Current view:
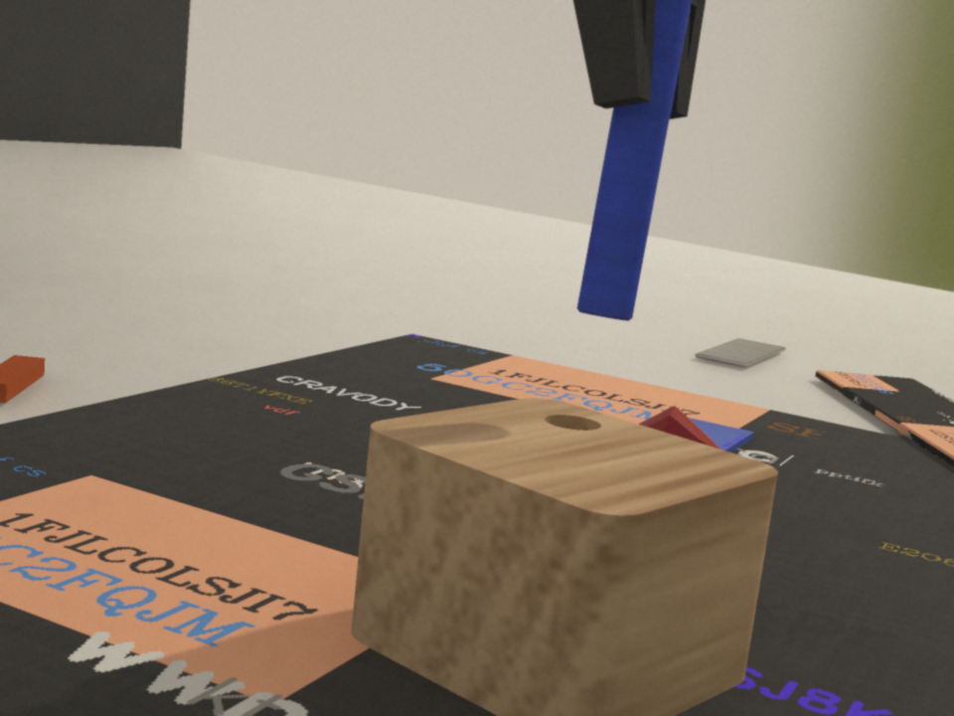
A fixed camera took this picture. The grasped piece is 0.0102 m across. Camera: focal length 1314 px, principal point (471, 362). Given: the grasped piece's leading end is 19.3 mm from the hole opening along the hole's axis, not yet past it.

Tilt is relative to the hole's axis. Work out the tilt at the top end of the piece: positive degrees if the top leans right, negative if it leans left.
+3°

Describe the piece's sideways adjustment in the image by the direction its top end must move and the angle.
Left, 3°

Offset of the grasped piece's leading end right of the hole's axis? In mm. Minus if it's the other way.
+3.1

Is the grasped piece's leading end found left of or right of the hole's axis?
right

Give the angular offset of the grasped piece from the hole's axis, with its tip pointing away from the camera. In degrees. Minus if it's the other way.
-7

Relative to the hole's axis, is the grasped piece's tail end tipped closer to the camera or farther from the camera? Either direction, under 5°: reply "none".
farther

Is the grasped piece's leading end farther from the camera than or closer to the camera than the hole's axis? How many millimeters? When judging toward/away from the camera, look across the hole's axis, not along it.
4.0 mm farther

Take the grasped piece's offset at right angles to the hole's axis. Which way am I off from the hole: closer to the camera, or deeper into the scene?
Deeper into the scene.

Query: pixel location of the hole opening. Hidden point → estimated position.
(572, 422)

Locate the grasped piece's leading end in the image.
(603, 316)

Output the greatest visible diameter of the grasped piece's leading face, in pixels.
50

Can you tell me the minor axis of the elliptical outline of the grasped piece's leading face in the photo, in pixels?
2

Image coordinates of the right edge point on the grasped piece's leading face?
(628, 320)

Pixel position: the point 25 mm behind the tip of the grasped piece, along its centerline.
(629, 178)

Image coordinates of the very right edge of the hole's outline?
(601, 426)

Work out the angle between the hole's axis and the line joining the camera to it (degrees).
76

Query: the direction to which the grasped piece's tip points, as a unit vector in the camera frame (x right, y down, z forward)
[-0.17, 0.98, 0.09]

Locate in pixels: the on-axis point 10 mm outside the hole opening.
(579, 368)

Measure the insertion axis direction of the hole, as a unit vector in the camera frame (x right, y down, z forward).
[-0.11, 0.97, 0.20]

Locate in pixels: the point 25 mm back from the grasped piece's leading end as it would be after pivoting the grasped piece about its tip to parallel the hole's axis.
(622, 177)

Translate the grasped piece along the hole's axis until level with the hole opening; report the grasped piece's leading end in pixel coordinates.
(590, 419)

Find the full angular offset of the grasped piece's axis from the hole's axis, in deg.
8
